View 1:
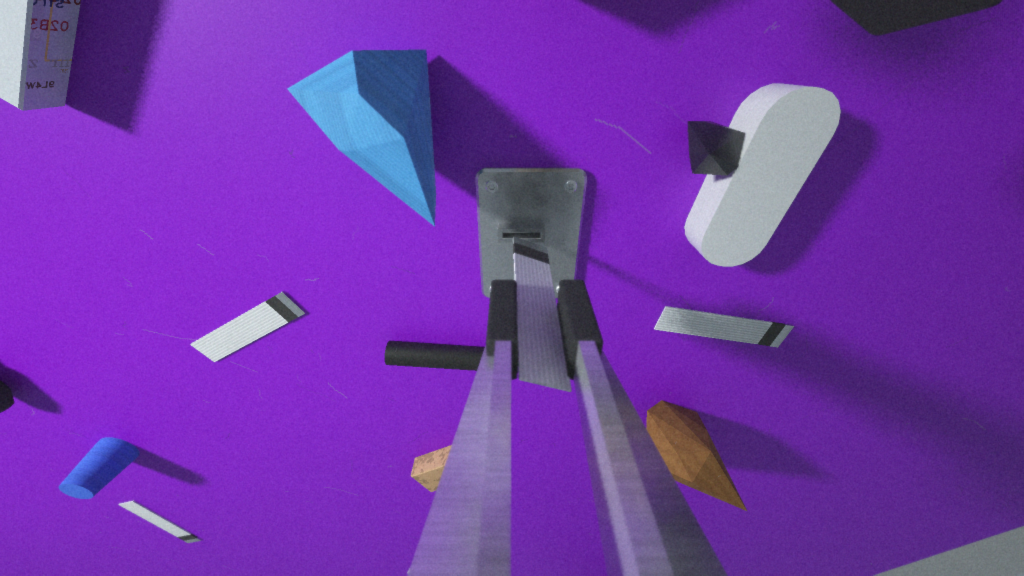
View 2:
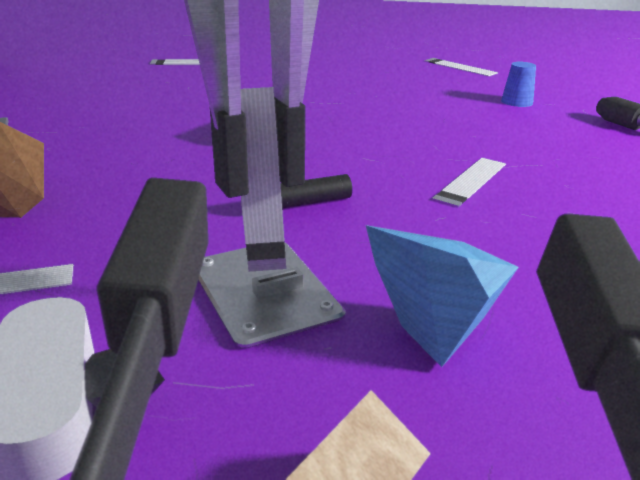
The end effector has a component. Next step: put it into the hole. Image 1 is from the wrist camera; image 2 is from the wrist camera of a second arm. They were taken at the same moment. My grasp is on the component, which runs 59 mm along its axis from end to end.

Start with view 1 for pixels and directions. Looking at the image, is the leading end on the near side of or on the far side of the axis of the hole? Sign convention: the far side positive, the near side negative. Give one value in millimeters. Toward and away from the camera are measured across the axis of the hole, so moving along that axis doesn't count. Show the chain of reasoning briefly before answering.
View 1: leading end at x=529, y=243, hole at x=521, y=235
View 2: leading end at x=267, y=269, hole at x=277, y=276
Let g be the gap along the axis, d the offset away from view 1's camera, and s the offset to the right in view 1
s ≈ 2.7 mm
In view 1 it looks 2.7 mm out along the axis: 0.42 g + 0.91 d - 0.02 s = 2.7
In view 2 it looks 2.3 mm out along the axis: 0.84 g + 0.49 d - 0.26 s = 2.3
Solving: g = 2.5 mm, d = 1.9 mm
Answer: 1.9
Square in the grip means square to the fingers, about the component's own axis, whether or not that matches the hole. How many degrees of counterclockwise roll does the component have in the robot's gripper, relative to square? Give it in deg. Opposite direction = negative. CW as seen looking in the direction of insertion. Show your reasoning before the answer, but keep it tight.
Across its leading end, its midline runs from x=513, y=237 to x=546, y=248
Square in the fingers, that would run from x=511, y=243 to x=547, y=243
So it's rolled about 22° clockwise
Answer: -22
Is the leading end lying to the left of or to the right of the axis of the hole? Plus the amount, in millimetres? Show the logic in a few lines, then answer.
Leading end at x=529, y=243, hole at x=521, y=235
Gap along the axis ≈ 2.4 mm
Pushed straight in, it lands at x=529, y=240
Its miss has a component of 7.8 px right
Scale that way ≈ 2.87 px/mm
Offset = 7.8 / 2.87 = 2.7 mm
Answer: right, 2.7 mm
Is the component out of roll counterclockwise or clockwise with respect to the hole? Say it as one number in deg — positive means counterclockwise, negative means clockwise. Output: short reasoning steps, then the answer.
Across its leading end, its midline runs from x=513, y=237 to x=546, y=248
Matched to the hole, that would run from x=511, y=243 to x=547, y=243
So it's rolled about 22° clockwise
Answer: -22
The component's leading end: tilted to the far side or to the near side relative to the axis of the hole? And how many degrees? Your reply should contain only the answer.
near side, 6°
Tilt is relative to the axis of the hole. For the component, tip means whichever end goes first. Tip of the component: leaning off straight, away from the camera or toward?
Toward
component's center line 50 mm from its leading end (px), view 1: x=542, y=354
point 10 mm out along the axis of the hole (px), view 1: x=522, y=248
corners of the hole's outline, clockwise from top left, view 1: x=502, y=233, x=540, y=233, x=540, y=238, x=502, y=238
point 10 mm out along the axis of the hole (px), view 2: x=277, y=250
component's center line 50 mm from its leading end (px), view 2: x=254, y=119
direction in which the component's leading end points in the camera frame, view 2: [0.04, 0.90, 0.43]
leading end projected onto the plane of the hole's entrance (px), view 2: x=267, y=275
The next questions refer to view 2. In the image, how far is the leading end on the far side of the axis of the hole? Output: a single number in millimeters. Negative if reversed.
0.5
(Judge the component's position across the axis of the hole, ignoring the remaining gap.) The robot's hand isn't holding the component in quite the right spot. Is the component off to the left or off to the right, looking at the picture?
It's off to the left.
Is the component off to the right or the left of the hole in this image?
The left
